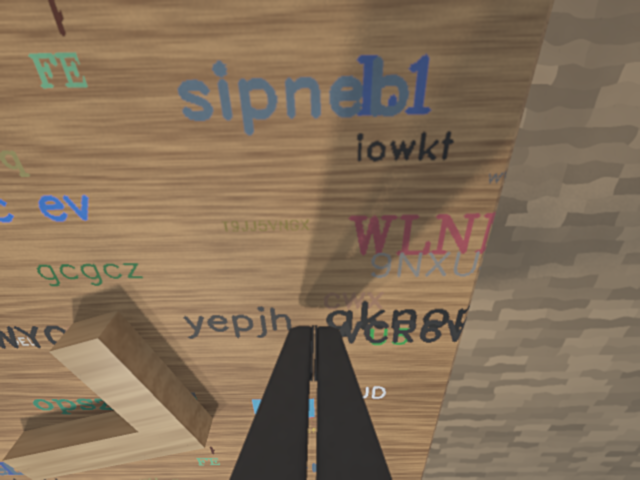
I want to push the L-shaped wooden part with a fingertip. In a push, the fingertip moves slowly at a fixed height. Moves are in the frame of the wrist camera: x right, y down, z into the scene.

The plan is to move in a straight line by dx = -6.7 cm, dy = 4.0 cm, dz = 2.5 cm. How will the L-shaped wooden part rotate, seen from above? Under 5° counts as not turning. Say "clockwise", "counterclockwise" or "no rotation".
no rotation
